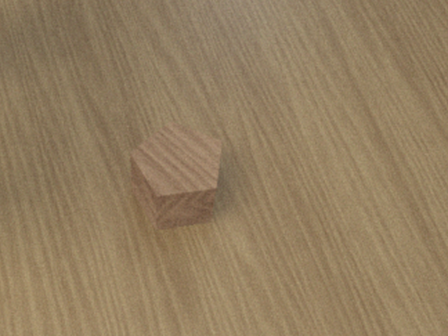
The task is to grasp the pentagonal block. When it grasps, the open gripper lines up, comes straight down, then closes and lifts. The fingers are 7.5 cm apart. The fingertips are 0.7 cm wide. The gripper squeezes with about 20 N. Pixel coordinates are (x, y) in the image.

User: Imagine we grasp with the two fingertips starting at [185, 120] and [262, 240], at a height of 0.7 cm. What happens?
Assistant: It slips out as the fingers close.
